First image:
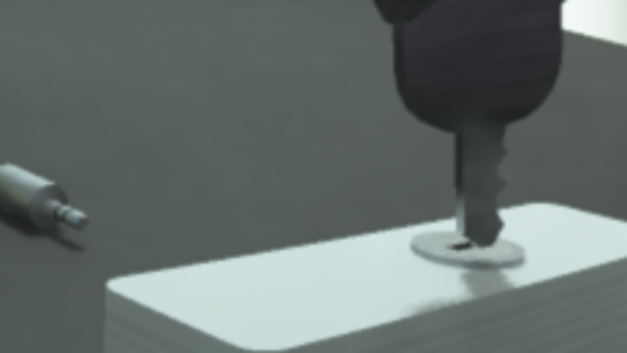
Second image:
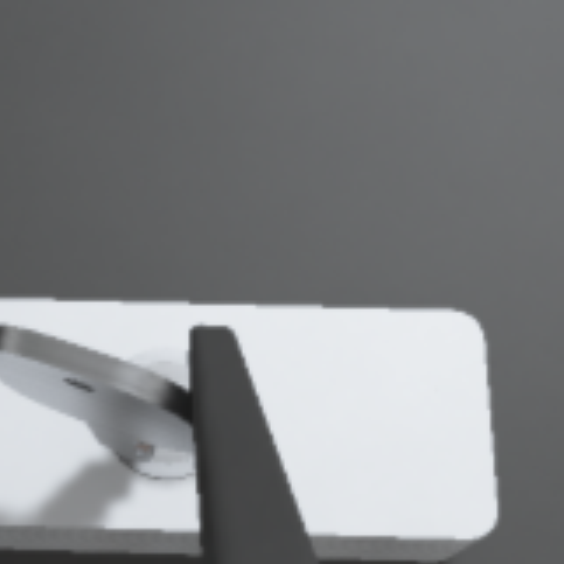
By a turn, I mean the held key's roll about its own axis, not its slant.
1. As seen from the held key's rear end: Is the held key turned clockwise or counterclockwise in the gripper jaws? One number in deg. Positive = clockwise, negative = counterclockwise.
19.5
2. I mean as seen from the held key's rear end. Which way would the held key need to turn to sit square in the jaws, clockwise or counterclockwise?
counterclockwise
